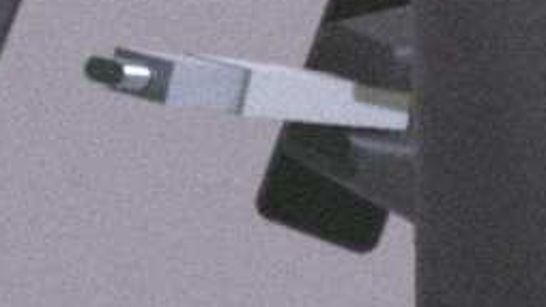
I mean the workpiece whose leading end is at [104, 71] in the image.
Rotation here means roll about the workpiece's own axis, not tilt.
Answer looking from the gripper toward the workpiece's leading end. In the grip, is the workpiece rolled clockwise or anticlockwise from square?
Clockwise

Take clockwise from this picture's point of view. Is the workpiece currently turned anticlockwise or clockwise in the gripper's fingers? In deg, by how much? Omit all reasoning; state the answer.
8° anticlockwise

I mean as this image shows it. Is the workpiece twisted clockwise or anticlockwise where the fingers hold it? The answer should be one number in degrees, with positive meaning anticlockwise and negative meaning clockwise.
8

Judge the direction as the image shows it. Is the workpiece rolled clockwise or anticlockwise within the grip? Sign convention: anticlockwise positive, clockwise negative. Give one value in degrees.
8
